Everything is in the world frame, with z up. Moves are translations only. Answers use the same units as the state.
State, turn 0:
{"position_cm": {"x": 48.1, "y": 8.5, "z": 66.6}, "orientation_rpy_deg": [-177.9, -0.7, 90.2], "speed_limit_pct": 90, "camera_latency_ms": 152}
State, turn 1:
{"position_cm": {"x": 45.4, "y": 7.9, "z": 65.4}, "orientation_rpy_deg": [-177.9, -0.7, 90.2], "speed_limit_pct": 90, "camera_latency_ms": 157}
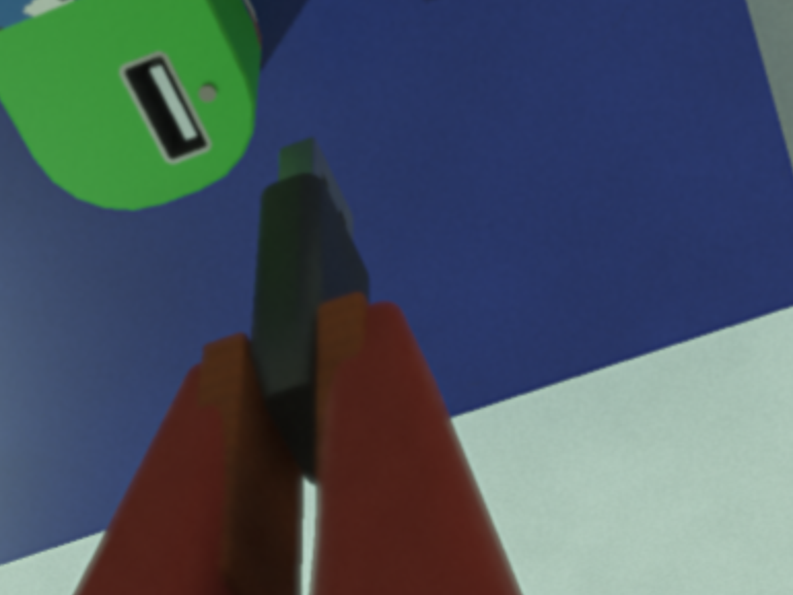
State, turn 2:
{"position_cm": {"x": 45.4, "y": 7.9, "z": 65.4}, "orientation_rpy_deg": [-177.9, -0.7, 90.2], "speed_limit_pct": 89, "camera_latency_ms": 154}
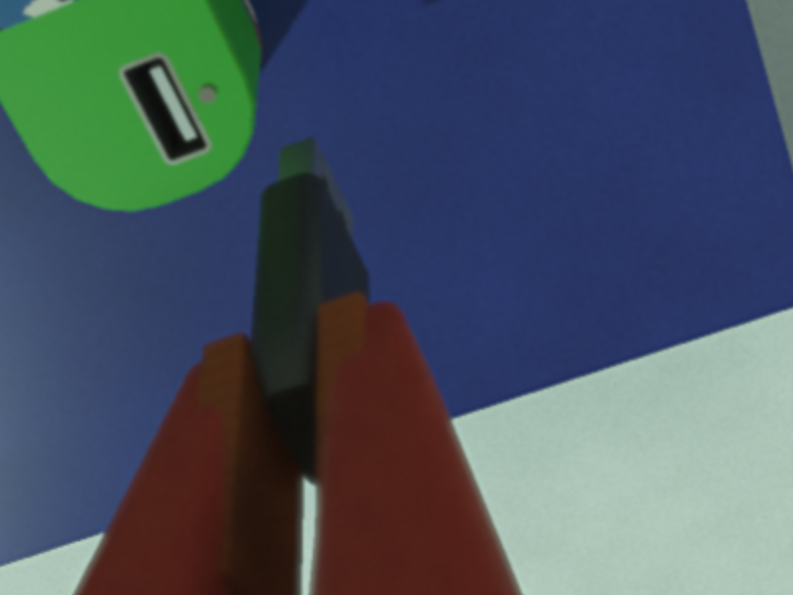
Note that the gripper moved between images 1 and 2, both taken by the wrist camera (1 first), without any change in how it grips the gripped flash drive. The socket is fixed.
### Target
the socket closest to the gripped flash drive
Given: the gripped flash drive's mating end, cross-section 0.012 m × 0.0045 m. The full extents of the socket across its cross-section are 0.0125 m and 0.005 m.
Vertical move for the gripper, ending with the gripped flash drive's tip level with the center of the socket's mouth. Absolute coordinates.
{"x": 45.4, "y": 7.9, "z": 65.2}
